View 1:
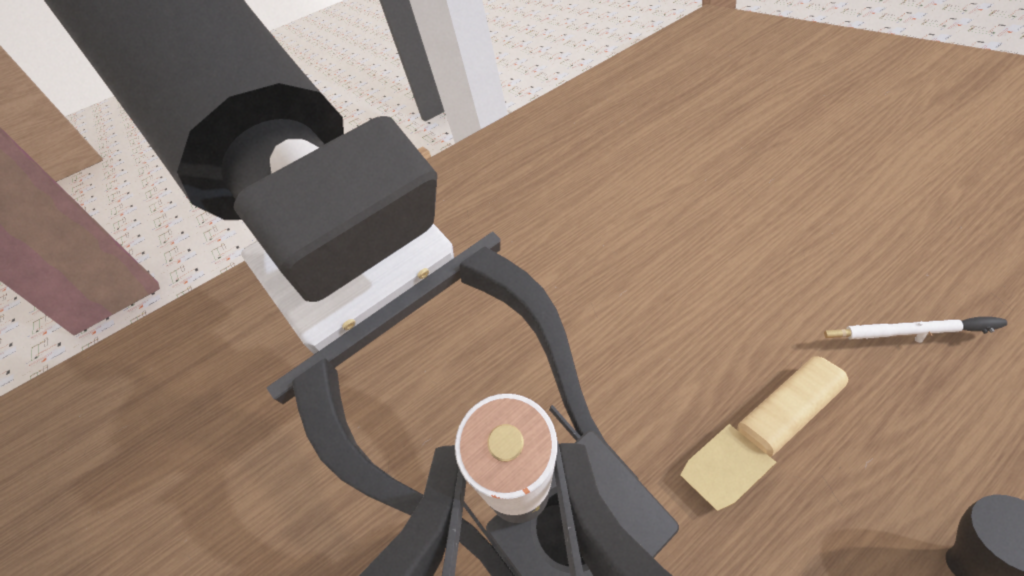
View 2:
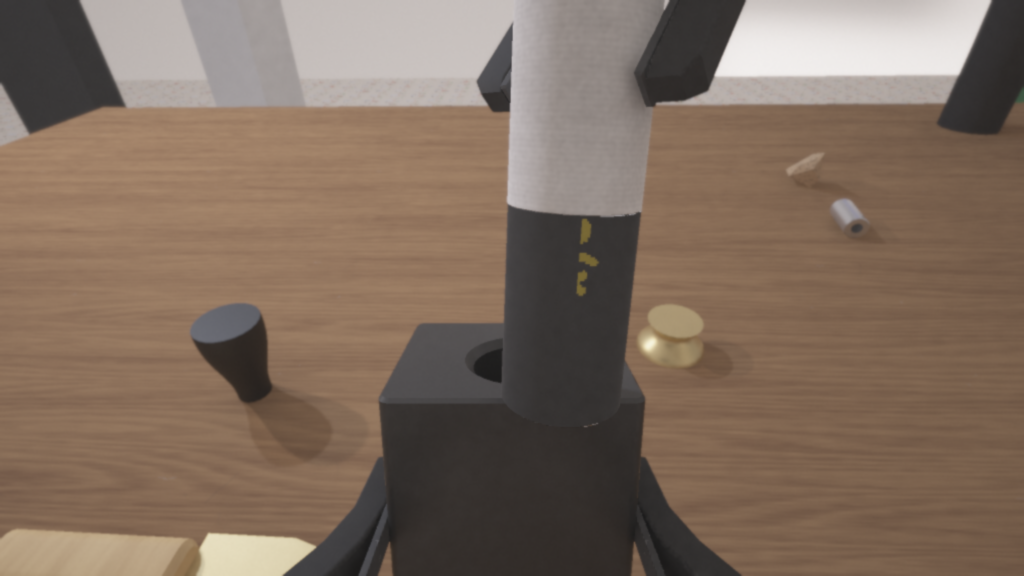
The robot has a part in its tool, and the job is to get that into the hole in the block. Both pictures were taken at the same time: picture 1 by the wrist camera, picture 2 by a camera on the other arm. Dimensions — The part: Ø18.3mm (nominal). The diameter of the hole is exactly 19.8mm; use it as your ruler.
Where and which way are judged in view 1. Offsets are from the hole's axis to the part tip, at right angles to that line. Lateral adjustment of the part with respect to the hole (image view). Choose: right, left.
Right
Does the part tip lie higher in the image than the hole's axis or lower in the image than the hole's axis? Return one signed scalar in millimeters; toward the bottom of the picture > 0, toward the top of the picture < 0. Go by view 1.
-10.1
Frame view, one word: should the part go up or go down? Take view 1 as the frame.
down
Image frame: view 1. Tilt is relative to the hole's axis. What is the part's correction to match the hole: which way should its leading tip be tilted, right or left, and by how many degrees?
Left, 3 degrees
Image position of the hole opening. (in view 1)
(571,527)
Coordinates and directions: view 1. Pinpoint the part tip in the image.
(518,488)
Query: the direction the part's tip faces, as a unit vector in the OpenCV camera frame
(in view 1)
[0.05, 0.48, 0.88]
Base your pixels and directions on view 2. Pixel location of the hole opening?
(525,358)
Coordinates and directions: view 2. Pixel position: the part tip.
(560,396)
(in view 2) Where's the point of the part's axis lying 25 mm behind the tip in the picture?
(571,238)
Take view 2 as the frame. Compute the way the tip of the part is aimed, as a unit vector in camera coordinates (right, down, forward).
[-0.04, 0.96, 0.29]
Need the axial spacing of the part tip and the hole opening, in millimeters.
1.2 mm
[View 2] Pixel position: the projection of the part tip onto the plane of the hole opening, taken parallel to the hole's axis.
(559,403)
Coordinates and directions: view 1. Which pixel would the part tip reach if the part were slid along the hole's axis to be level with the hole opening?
(518,489)
